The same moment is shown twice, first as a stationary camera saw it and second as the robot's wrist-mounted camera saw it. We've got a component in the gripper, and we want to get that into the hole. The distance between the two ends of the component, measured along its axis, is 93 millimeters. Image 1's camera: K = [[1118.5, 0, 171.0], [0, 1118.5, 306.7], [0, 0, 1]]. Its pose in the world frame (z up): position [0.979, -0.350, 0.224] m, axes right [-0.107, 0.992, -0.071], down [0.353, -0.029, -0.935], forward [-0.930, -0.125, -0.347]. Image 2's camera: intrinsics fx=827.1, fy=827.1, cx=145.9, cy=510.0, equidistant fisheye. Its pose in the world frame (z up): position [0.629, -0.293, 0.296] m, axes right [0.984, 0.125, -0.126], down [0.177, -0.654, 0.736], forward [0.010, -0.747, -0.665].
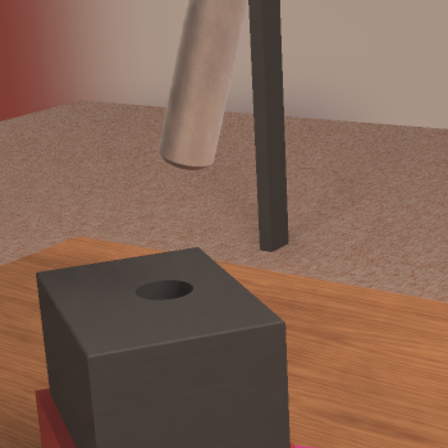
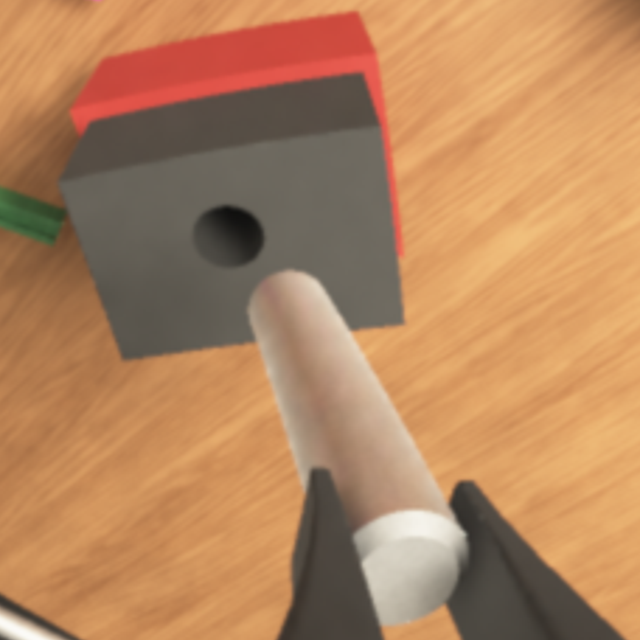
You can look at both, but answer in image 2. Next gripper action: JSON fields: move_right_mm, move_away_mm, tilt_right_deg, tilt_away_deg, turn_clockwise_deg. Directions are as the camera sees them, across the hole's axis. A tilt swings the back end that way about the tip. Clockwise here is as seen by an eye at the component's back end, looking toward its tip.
{"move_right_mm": -14.4, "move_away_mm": 8.7, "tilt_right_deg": -8, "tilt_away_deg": 14, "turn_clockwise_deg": 0}
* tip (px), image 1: (184, 161)
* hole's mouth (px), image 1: (164, 289)
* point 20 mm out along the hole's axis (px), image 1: (159, 230)
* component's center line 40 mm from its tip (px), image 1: (211, 30)
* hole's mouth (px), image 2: (228, 237)
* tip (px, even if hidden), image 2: (287, 306)
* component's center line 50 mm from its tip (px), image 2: (335, 412)
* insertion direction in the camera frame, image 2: [0.13, -0.74, 0.67]
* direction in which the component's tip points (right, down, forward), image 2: [0.00, -0.55, 0.83]
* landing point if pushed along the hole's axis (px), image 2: (285, 210)
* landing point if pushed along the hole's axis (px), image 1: (194, 302)
